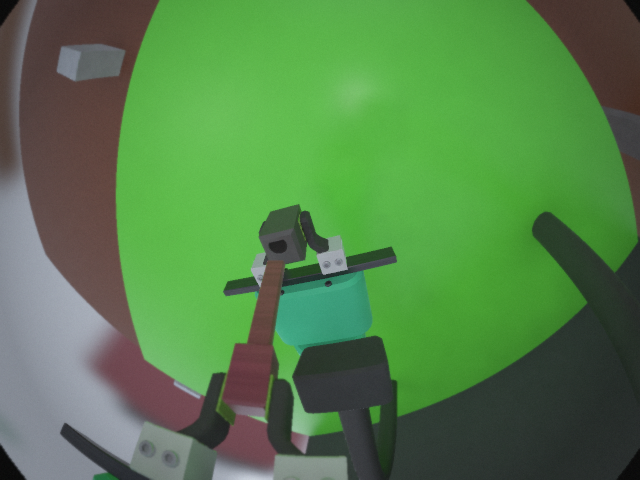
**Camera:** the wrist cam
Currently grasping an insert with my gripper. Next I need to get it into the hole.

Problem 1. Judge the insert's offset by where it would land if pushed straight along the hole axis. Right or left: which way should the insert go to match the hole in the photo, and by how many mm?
Left, 2 mm

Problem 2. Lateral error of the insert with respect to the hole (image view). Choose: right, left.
Right

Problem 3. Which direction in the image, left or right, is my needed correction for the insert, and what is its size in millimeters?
Left, 2 mm

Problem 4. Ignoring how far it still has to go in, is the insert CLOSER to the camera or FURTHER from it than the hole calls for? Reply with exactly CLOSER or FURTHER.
FURTHER

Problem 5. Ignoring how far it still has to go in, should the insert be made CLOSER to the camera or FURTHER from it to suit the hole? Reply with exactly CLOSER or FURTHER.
CLOSER

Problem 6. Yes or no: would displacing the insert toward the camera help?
Yes

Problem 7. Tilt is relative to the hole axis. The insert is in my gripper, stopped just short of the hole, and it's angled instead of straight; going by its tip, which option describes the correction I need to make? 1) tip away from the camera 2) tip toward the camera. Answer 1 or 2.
1

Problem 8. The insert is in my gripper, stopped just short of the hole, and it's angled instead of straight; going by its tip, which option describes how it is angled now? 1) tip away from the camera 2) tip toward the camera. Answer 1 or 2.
2

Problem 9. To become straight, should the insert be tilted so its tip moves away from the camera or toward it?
It should be tilted so its tip moves away from the camera.

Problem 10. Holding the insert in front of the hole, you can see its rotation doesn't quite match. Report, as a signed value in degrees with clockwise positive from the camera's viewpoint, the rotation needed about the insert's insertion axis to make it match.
-14 degrees
